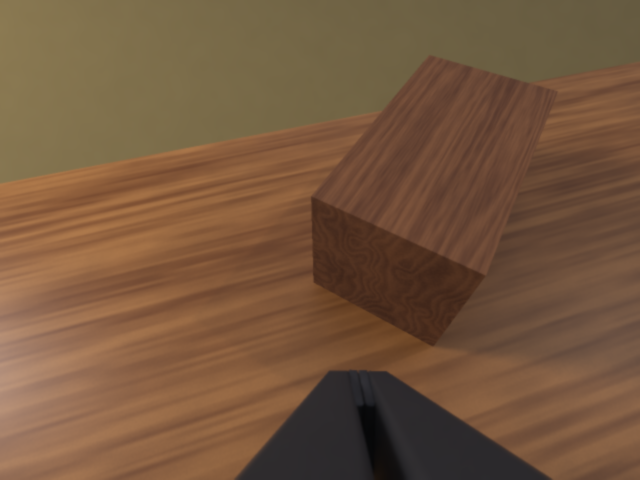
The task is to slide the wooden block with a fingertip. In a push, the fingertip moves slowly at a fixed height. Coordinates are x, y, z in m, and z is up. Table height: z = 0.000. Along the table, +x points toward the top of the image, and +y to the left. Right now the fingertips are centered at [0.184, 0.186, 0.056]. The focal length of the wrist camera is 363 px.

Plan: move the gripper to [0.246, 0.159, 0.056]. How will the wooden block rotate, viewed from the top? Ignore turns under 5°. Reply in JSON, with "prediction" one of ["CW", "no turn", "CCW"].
{"prediction": "no turn"}
